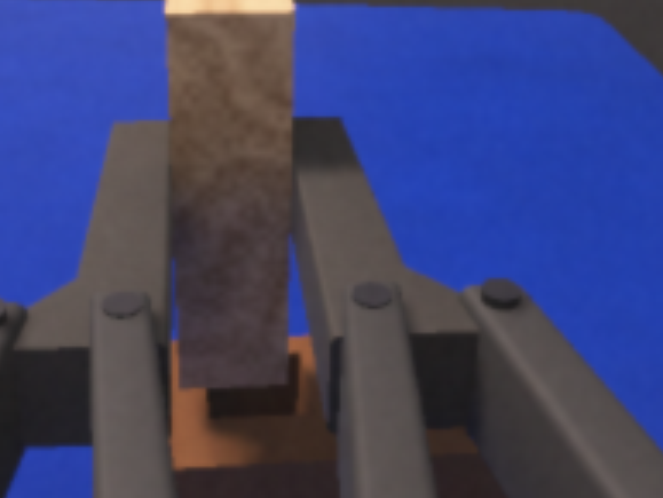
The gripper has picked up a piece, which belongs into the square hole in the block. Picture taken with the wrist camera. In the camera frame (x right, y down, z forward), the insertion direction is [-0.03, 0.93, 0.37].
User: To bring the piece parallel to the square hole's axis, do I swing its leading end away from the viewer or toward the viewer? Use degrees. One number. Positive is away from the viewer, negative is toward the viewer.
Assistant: -4
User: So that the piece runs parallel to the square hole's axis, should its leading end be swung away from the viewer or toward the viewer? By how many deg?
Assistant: Toward, 4°
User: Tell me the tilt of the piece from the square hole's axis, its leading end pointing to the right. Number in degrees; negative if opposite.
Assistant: 1
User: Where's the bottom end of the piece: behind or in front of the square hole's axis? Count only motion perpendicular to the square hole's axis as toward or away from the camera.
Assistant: In front
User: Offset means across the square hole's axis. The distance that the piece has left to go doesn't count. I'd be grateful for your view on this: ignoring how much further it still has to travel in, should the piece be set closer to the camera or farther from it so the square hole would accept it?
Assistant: farther
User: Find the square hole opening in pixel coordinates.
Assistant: x=256, y=383
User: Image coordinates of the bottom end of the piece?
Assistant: x=230, y=353
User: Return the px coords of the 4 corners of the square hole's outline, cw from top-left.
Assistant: x=202, y=356, x=300, y=352, x=314, y=413, x=208, y=418
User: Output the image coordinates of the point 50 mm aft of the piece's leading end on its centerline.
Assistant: x=228, y=92
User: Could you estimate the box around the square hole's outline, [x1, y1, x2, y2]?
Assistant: [202, 352, 314, 418]
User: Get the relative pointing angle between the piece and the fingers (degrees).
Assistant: 90°
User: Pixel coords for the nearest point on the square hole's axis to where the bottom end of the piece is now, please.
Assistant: x=257, y=343
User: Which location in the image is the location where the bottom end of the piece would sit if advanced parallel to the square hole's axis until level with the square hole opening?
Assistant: x=230, y=394
